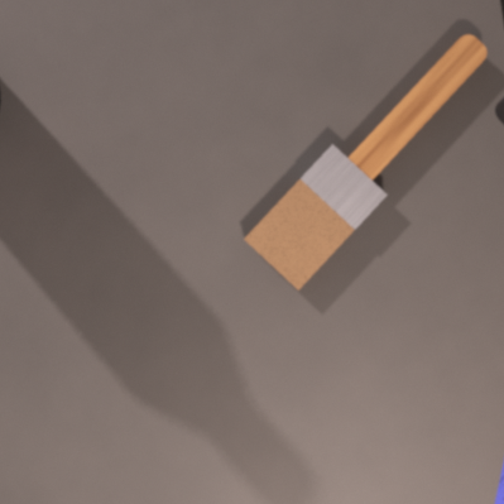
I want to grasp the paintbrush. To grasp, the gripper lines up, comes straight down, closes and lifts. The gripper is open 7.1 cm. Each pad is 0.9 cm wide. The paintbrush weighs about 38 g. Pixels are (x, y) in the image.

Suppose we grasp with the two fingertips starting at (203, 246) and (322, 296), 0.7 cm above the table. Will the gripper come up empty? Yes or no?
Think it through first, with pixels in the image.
Way in: clear.
The fingers overlap it by 0.5 cm from their tips.
They meet a corner or a slope.
That's too steep for friction to hold.
Answer: Yes
